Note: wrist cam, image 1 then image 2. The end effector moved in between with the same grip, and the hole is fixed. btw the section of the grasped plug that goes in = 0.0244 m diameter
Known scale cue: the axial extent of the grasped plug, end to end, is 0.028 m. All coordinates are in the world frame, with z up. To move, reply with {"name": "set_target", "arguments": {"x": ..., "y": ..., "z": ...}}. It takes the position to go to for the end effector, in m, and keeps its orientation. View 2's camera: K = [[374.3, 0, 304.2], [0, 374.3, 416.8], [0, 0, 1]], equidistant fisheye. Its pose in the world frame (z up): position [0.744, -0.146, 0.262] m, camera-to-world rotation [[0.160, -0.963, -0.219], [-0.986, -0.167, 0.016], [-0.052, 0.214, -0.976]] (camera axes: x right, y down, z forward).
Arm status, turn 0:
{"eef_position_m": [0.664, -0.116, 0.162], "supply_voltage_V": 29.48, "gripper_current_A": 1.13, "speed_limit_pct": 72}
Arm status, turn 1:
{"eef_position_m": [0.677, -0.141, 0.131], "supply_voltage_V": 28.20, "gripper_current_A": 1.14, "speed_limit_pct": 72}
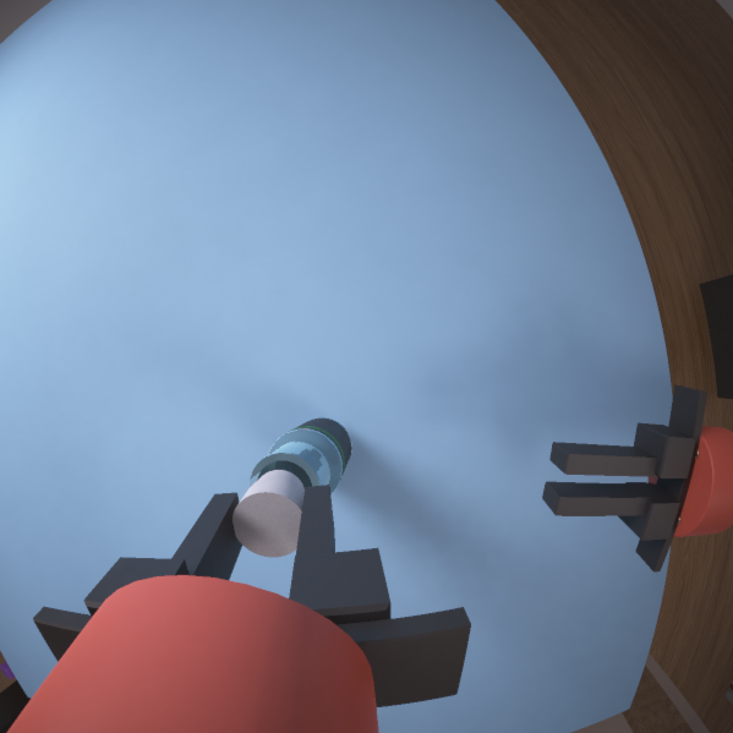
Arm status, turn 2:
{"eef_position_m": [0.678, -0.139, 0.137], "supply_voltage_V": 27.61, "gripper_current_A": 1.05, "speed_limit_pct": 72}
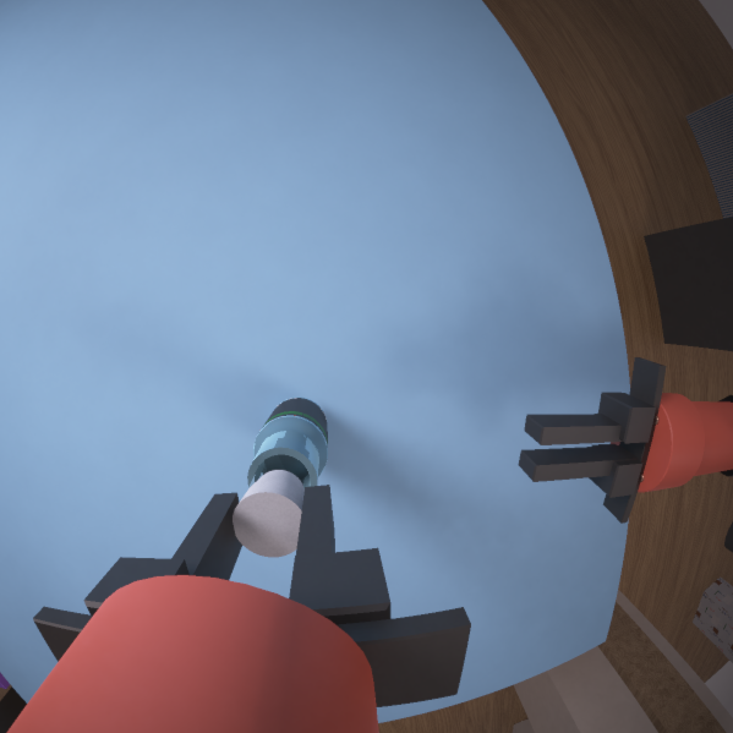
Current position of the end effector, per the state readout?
[0.678, -0.139, 0.137]

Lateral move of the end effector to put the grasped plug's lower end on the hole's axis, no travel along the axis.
{"name": "set_target", "arguments": {"x": 0.677, "y": -0.138, "z": 0.137}}

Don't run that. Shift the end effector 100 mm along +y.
{"name": "set_target", "arguments": {"x": 0.678, "y": -0.039, "z": 0.137}}

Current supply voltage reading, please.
27.61 V

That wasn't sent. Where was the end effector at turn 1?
[0.677, -0.141, 0.131]
